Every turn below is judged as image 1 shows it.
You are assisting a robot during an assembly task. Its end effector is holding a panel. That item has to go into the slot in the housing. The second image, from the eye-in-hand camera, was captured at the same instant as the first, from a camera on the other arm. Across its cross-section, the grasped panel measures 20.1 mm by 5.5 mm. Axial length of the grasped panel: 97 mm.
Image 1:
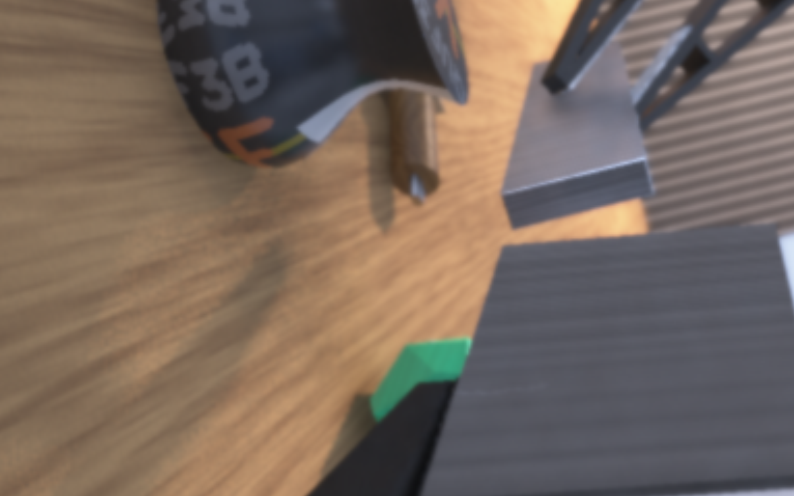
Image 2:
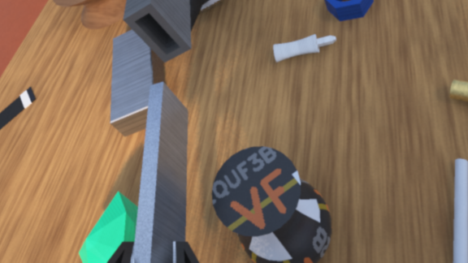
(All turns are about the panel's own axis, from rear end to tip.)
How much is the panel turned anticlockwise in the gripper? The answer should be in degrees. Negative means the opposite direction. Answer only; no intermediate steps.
-28
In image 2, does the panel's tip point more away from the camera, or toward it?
Away
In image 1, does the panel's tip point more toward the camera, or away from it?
Toward
